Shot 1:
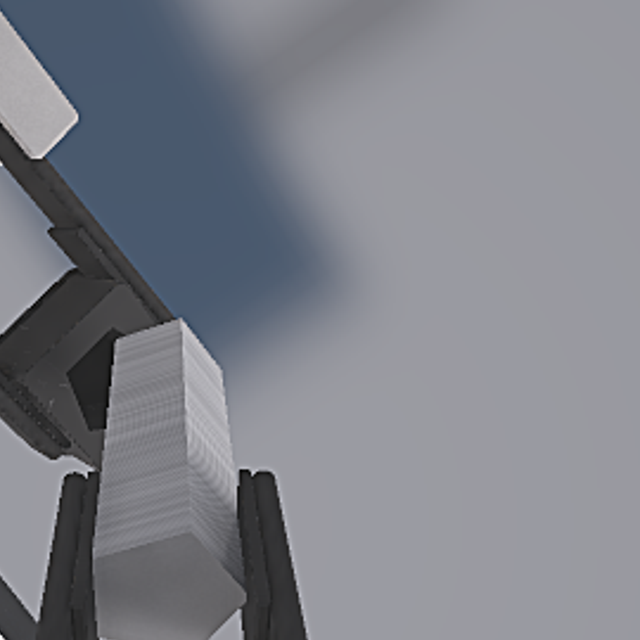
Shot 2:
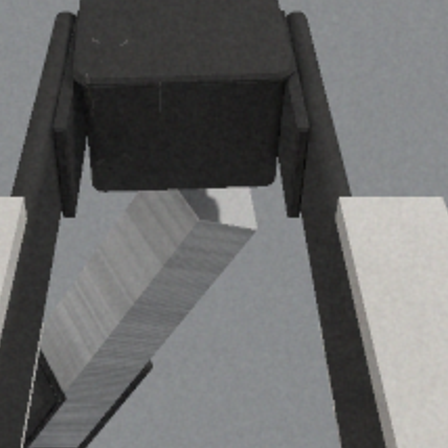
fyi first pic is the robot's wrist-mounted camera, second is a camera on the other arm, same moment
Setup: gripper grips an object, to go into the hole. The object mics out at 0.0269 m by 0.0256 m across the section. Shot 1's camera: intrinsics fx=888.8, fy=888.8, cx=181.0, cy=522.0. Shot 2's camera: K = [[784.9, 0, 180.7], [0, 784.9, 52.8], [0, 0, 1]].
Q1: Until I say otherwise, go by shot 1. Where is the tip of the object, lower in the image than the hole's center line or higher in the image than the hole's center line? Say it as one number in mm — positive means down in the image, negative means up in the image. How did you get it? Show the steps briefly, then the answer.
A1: Tip at [163, 370], hole at [115, 382]
Gap along the axis ≈ 17.6 mm
Pushed straight in, it lands at [131, 359]
Its miss has a component of 27.4 px up in the image
Scale that way ≈ 3.84 px/mm
Offset = 27.4 / 3.84 = 7.1 mm
Answer: -7.1

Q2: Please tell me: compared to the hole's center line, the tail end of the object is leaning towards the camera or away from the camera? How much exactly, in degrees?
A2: Towards, 22°

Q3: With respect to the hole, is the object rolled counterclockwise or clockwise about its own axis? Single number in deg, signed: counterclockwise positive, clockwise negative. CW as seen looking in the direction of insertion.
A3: -16

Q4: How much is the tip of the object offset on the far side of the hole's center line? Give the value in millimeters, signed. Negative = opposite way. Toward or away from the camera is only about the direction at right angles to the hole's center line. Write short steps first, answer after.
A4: Shot 1: tip at [163, 370], hole at [115, 382]
Shot 2: tip at [211, 187], hole at [180, 126]
Let g be the gap along the axis, d the offset away from shot 1's camera, and s the offset downward in shot 1
s ≈ -7.1 mm
In shot 1 it looks 9.9 mm out along the axis: 0.47 g + 0.88 d + 0.03 s = 9.9
In shot 2 it looks 14.0 mm out along the axis: 0.75 g - 0.6 d - 0.29 s = 14.0
Solving: g = 17.6 mm, d = 2.1 mm
Answer: +2.1

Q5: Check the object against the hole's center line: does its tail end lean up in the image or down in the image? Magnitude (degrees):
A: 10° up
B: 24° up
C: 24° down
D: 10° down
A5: C
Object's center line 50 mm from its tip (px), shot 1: [164, 476]
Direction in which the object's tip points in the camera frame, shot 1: [-0.02, -0.57, 0.82]
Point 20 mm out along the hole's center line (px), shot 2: [180, 190]
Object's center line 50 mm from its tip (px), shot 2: [108, 321]
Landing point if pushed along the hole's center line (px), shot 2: [213, 130]

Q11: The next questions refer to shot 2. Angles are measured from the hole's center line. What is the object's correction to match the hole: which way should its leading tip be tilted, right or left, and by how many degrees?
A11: Left, 31 degrees

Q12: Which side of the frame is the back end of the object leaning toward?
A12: Left
